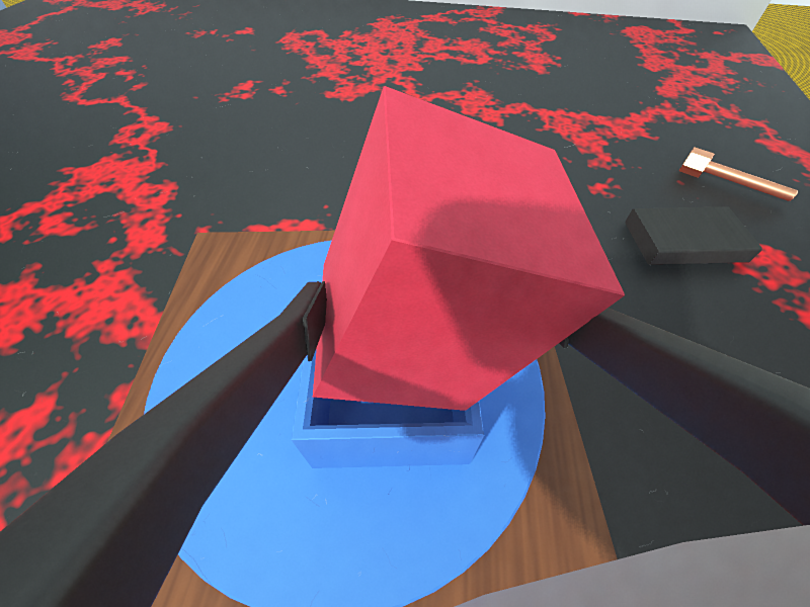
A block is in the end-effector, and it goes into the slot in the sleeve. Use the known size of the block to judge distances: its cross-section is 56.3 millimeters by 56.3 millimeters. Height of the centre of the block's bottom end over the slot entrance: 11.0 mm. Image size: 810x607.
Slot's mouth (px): [388, 352]
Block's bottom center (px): [390, 334]
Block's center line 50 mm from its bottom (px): [448, 250]
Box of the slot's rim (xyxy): [308, 295, 466, 423]
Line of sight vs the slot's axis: 30°
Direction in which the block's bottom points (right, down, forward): [-0.37, 0.56, 0.75]
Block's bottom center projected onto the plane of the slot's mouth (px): [391, 349]

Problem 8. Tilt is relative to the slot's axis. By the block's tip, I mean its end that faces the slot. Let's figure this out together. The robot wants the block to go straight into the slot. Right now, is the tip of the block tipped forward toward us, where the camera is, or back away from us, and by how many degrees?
Back away from us, 2 degrees.

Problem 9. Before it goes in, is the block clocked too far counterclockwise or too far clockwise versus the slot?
counterclockwise

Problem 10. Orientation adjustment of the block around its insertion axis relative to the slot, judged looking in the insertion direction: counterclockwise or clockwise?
clockwise

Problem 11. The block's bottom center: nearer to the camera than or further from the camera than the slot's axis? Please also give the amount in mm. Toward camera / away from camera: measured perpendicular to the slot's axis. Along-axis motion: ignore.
Further, 1.6 mm

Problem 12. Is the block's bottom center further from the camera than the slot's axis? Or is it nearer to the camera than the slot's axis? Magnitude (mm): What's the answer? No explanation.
Further, 1.6 mm

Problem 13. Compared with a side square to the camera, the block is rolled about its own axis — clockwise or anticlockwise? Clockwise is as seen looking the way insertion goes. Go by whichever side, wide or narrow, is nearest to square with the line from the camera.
Anticlockwise

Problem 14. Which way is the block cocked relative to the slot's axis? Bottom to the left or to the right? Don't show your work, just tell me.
Left

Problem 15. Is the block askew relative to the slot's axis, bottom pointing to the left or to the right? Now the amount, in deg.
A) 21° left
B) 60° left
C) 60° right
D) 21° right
A
